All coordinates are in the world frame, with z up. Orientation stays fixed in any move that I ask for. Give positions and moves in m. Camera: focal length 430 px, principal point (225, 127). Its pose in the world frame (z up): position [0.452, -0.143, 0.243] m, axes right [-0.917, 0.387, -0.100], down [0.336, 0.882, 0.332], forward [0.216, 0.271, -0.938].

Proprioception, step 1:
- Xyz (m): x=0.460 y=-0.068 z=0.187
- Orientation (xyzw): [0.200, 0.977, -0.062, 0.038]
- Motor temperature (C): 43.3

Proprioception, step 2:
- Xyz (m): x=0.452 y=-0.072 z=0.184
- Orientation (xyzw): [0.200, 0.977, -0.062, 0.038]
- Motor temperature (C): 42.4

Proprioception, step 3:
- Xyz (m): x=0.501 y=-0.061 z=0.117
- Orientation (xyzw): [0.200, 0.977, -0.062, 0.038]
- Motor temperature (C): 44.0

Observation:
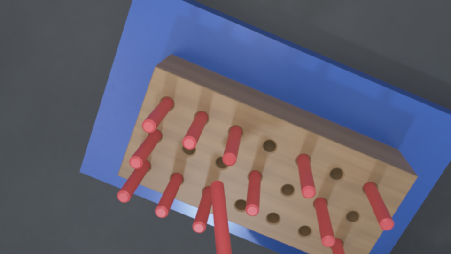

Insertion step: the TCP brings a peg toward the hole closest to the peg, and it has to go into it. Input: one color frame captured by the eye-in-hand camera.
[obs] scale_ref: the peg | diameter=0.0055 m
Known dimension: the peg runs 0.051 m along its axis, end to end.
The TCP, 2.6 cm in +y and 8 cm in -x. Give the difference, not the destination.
x=-0.080 y=0.026 z=0.000

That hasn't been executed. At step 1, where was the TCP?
x=0.460 y=-0.068 z=0.187

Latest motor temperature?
44.0 C

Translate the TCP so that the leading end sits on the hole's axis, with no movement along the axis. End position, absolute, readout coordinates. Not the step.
x=0.501 y=-0.062 z=0.117
